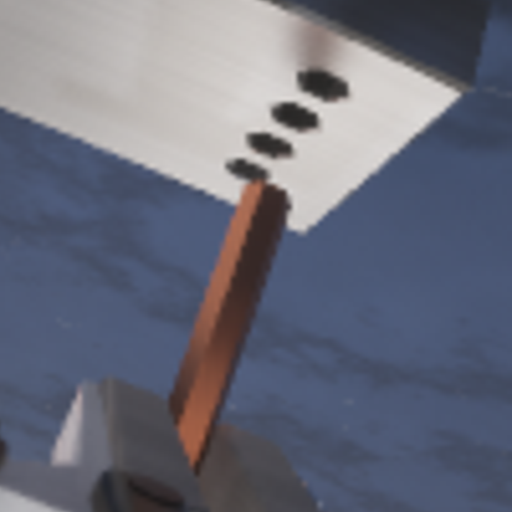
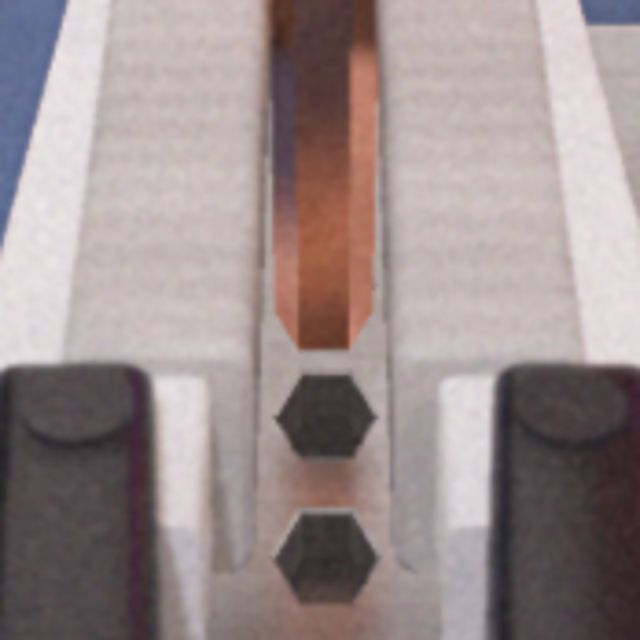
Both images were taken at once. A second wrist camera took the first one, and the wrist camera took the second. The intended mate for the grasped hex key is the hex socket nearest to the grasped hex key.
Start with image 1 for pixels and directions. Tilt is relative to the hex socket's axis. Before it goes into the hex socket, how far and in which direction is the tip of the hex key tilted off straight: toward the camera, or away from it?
3° toward the camera
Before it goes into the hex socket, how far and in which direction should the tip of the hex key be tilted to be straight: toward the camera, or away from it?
3° away from the camera
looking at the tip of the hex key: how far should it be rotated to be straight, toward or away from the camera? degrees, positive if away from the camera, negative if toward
+3°
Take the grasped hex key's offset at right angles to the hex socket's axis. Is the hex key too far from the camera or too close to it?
Too far from the camera, by 2 mm.
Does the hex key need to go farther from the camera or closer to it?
Closer to the camera, by 2 mm.
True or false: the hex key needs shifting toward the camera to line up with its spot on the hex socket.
True
